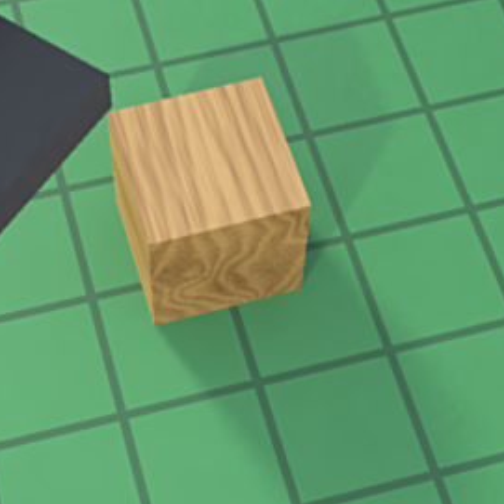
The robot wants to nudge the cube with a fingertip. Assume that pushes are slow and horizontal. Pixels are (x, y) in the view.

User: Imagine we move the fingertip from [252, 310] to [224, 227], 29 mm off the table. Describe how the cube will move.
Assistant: It slides along with almost no turn.

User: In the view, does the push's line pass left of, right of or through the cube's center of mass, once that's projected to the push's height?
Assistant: Through it

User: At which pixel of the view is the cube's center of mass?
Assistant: [206, 203]
